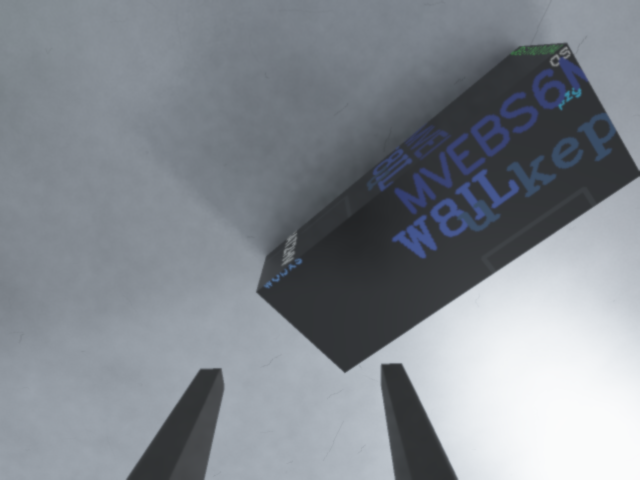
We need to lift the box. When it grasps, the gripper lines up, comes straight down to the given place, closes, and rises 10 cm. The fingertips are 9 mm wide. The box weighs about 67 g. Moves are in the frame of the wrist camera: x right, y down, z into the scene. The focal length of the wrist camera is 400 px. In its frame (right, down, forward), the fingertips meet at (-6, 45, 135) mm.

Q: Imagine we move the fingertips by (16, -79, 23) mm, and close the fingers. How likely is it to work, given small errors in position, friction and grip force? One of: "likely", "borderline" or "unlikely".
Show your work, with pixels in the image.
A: Open fingertips: (277, 157) and (411, 152)
Their height above the table: 17 mm
Way in: a finger hits the box at (435, 170).
Answer: unlikely
